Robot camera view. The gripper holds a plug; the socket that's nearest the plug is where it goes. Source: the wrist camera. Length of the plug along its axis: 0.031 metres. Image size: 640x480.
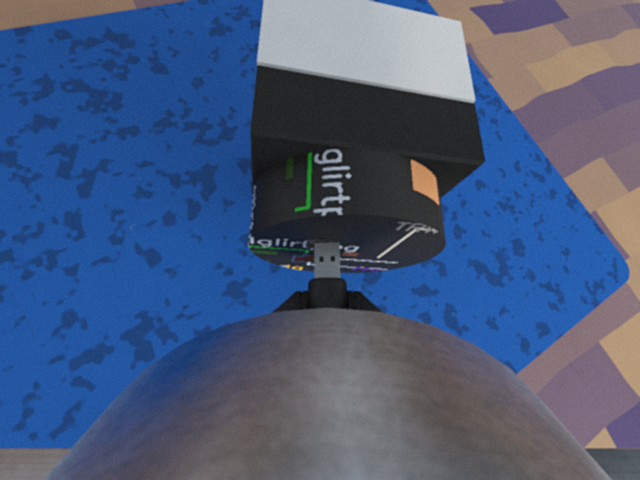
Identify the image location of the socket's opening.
(319, 245)
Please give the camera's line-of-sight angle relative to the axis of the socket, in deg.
72
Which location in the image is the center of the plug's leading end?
(327, 246)
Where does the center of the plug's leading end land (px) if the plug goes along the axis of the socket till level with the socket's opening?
(327, 244)
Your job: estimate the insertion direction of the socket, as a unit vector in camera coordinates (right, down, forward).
[0.01, -0.94, 0.33]
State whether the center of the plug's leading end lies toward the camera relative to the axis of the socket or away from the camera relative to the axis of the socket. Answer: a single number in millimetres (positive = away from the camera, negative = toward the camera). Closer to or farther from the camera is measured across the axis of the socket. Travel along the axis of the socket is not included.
-0.2
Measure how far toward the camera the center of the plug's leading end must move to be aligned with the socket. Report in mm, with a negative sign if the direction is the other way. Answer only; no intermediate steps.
-0.2
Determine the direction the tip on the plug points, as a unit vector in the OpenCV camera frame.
[-0.01, -0.93, 0.37]
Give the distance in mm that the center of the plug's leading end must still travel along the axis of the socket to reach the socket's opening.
0.4 mm
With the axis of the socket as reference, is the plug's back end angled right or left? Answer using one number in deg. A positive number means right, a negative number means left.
1
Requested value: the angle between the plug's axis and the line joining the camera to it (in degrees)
70
